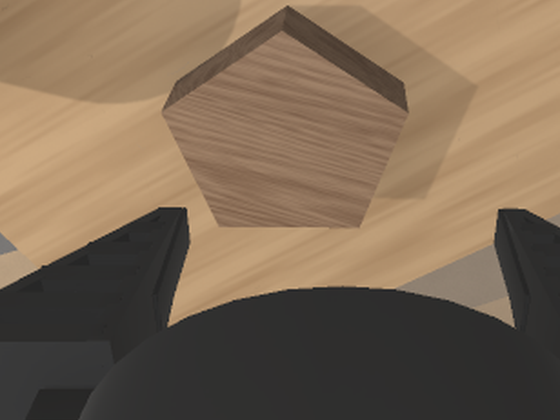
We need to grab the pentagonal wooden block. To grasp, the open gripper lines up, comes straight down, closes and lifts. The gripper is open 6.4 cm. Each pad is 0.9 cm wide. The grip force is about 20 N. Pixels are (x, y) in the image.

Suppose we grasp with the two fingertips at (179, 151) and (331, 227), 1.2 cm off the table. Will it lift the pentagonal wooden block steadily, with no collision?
No
